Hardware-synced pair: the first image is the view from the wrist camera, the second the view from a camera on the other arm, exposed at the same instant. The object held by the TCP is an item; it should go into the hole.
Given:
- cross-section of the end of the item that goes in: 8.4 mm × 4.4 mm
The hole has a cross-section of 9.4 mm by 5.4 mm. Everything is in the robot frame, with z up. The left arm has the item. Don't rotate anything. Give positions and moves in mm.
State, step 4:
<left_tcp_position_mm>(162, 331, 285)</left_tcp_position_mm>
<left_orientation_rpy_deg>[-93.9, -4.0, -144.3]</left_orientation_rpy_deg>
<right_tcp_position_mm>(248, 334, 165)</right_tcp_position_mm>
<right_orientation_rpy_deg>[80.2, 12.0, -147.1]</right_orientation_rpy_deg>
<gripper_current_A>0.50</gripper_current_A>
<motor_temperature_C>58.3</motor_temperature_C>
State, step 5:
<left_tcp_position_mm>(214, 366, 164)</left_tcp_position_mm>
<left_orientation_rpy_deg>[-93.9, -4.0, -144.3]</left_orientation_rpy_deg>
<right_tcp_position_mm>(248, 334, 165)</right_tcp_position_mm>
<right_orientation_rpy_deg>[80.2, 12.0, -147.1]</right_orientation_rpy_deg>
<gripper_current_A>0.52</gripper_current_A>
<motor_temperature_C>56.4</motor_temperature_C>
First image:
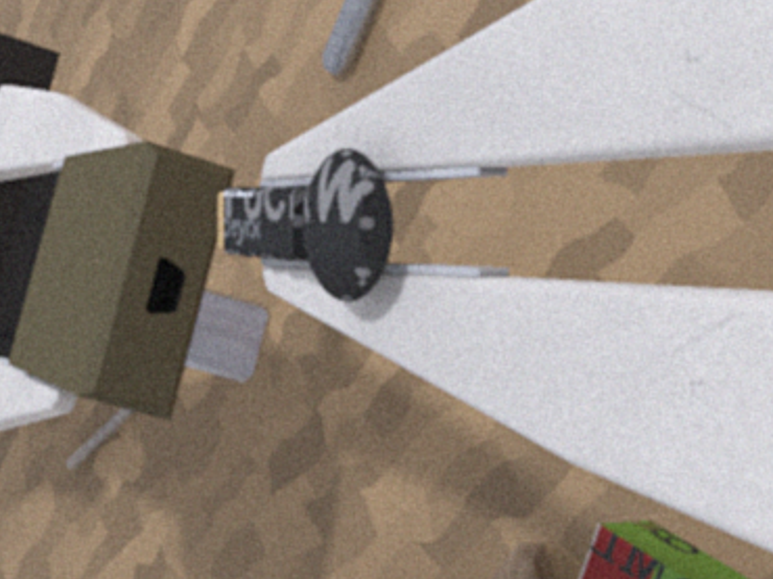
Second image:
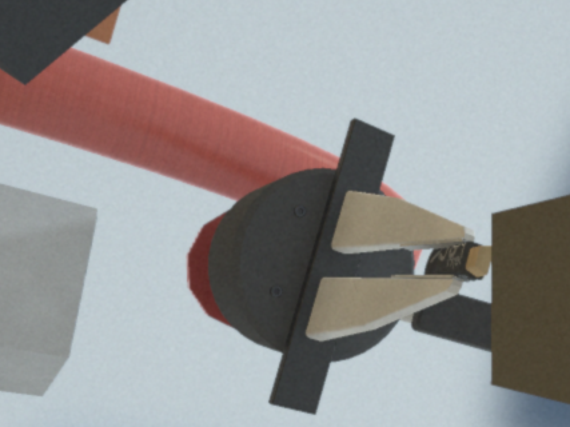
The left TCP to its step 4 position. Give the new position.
(162, 331, 285)
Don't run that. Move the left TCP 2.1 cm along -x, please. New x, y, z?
(193, 366, 164)
